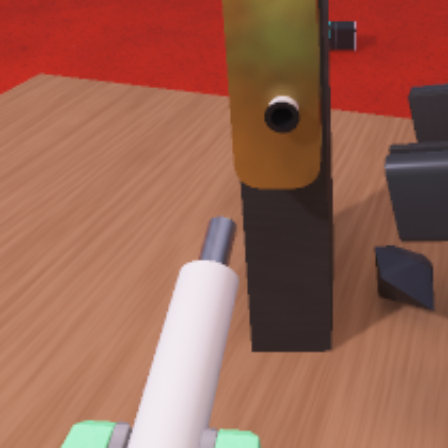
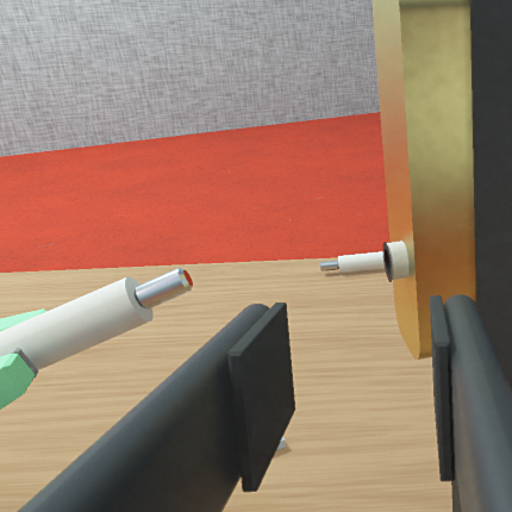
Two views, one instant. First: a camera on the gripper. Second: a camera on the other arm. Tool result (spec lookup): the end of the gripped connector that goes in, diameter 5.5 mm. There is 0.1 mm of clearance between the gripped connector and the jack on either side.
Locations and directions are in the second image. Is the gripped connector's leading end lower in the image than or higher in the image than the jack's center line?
Higher

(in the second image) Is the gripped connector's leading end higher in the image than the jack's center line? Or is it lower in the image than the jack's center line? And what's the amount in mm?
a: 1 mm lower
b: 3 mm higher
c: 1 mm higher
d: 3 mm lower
b

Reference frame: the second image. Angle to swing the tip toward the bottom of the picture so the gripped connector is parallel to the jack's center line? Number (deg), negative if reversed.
16

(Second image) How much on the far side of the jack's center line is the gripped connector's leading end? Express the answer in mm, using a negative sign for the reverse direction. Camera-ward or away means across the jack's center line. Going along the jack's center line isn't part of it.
6

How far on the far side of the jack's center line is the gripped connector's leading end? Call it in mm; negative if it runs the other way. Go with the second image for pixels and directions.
6

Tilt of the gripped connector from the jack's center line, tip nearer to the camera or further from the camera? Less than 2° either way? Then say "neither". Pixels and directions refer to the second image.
Nearer

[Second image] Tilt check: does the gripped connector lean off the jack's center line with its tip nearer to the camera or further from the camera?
Nearer

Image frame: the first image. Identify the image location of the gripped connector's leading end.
(223,221)

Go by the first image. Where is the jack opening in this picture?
(282,117)

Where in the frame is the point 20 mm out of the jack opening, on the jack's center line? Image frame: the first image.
(273,160)

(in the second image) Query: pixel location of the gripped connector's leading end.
(188,277)

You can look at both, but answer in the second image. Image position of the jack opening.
(387,262)

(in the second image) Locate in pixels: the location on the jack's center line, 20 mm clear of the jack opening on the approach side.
(295,275)

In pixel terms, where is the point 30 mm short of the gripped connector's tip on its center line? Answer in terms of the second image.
(53,336)

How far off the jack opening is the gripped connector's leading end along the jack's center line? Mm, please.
42 mm

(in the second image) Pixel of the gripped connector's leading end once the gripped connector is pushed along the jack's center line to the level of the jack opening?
(380,250)

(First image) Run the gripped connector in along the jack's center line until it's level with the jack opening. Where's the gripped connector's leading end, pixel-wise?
(254,116)

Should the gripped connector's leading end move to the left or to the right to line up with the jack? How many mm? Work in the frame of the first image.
Right, 7 mm

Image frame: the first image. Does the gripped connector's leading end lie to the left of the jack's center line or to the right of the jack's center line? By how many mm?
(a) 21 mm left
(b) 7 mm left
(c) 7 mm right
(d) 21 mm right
b
